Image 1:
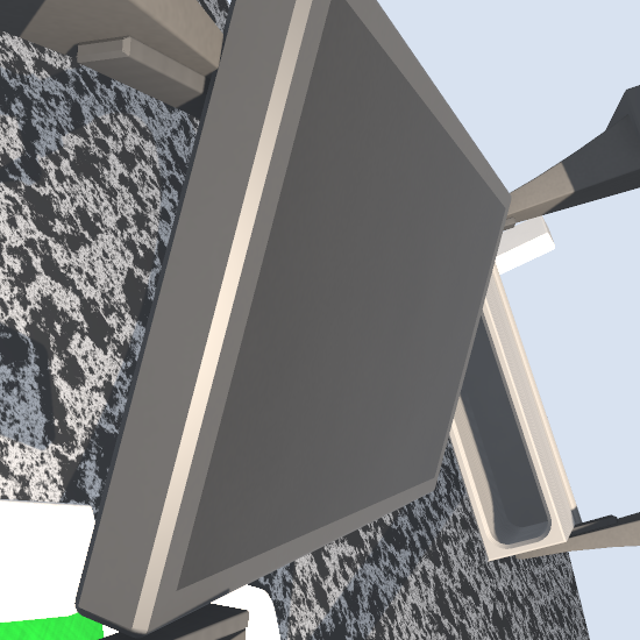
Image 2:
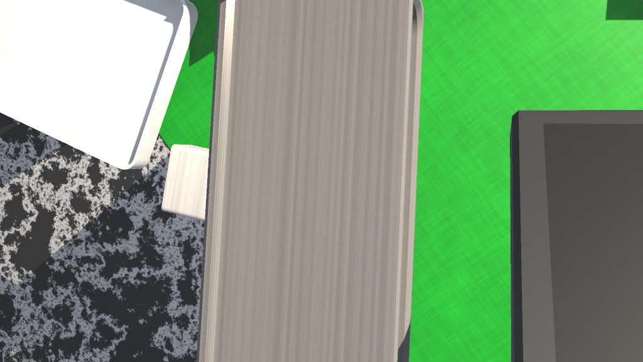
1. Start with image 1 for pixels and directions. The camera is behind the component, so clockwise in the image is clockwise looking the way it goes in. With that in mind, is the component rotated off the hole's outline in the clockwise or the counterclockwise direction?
It's rotated off in the clockwise direction.
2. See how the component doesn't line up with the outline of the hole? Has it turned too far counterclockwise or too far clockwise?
clockwise
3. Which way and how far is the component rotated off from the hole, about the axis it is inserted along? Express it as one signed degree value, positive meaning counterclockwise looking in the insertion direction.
-33°
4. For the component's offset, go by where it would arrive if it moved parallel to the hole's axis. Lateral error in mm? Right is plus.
-0.8 mm
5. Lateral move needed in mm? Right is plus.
0.8 mm
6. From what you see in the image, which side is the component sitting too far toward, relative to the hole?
The left
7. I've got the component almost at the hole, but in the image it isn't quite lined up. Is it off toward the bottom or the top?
top
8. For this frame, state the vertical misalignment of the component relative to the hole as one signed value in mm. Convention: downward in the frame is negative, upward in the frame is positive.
+10.1 mm
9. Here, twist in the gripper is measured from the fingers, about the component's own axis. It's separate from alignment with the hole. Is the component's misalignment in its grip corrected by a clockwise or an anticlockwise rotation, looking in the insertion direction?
Anticlockwise
